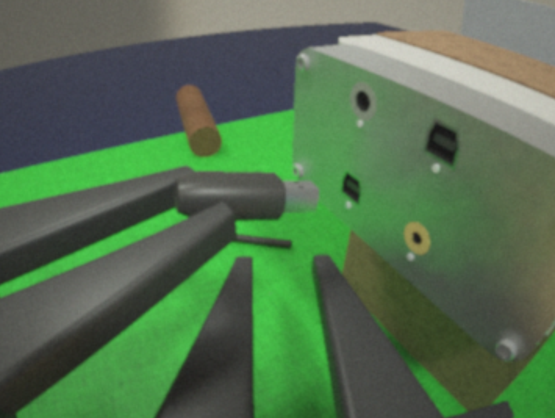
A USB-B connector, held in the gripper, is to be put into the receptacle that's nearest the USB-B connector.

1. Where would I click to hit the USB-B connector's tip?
[312, 195]
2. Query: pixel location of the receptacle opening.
[351, 187]
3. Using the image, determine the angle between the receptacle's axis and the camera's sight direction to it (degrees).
54°
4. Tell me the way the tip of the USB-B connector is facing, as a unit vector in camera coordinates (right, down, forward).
[0.95, 0.04, 0.32]
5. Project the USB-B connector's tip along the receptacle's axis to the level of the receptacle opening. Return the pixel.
[344, 184]
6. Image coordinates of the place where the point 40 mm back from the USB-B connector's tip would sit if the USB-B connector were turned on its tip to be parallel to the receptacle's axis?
[187, 234]
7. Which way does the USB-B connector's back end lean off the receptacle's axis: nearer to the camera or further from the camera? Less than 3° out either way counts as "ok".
ok
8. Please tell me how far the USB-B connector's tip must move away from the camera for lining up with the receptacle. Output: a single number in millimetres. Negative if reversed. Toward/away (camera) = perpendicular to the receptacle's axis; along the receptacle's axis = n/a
-3
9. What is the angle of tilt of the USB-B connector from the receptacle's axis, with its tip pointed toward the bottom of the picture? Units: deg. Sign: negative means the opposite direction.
15
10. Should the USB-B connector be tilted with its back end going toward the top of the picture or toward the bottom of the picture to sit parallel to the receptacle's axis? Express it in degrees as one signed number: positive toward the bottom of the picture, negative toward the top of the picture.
15
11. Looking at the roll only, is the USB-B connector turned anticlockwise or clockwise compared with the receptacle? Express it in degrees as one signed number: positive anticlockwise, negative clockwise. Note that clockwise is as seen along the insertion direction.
6
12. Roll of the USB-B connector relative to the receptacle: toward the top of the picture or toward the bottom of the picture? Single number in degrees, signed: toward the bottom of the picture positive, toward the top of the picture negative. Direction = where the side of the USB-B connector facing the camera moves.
-6
